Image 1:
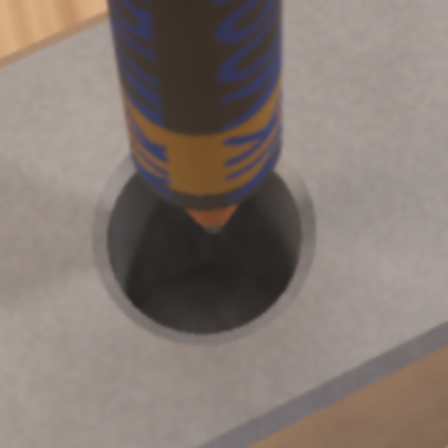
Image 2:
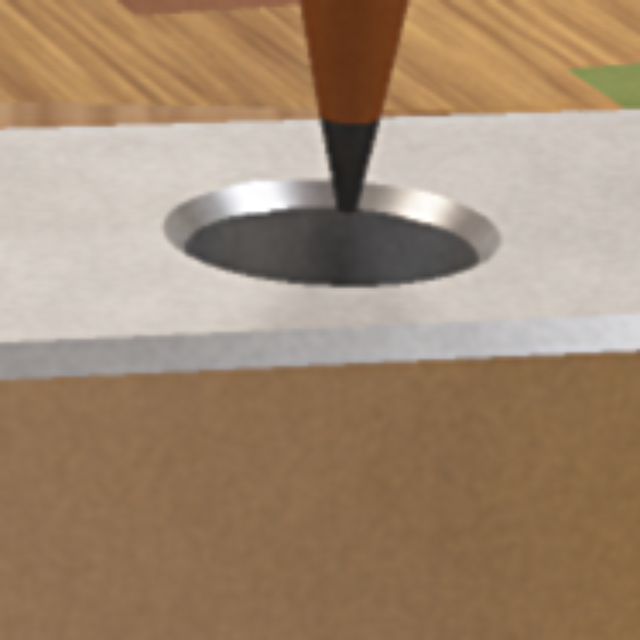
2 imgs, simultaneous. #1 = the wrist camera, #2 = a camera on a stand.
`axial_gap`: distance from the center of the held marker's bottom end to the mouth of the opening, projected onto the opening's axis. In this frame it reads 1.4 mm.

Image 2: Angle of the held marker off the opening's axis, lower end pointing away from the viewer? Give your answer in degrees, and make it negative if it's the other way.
-0.3

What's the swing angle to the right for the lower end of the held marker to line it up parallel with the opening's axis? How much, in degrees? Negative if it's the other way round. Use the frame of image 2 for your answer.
+0.1

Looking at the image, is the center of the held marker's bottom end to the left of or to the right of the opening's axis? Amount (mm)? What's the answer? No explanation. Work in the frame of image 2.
0.8 mm right

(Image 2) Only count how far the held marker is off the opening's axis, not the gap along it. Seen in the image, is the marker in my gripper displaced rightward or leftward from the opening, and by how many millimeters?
Rightward, 0.8 mm

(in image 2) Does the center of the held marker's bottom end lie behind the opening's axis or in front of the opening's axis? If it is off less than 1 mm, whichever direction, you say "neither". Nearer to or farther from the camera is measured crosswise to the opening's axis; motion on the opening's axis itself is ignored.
neither
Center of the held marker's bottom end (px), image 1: [213, 227]
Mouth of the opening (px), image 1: [204, 231]
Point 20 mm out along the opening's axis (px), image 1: [197, 156]
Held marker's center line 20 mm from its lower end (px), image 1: [207, 149]
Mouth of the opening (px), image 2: [332, 231]
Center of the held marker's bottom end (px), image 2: [346, 210]
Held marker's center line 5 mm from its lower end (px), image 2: [349, 126]
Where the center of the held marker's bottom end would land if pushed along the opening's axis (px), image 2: [346, 233]
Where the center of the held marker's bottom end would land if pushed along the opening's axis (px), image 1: [213, 232]
